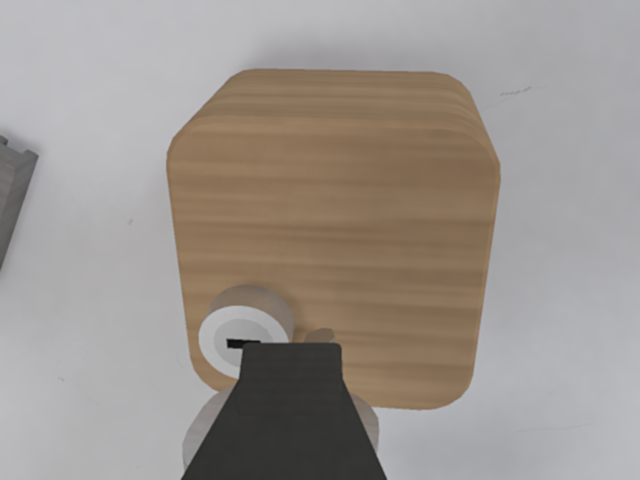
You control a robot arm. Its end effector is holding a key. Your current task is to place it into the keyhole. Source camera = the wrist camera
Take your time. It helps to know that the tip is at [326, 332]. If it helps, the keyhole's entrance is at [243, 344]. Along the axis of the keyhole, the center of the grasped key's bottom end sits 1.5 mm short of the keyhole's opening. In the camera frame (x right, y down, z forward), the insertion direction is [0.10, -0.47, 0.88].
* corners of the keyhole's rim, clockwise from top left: [226, 338], [260, 340], [261, 350], [227, 348]
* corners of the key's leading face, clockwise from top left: [322, 327], [331, 328], [331, 337], [321, 336]
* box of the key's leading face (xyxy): [321, 327, 331, 337]
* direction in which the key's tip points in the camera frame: [0.19, -0.31, 0.93]
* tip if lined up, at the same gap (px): [242, 348]
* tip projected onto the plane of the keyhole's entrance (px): [327, 328]

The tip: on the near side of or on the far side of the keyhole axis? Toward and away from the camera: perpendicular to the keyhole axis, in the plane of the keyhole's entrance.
near side

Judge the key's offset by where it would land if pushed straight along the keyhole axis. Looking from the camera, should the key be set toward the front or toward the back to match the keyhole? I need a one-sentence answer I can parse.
It should be set toward the back.

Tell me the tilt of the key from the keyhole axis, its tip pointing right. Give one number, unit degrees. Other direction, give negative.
7

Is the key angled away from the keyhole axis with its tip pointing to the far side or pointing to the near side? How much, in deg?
far side, 8°

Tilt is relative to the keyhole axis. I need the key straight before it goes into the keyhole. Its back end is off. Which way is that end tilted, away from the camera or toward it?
Toward the camera.
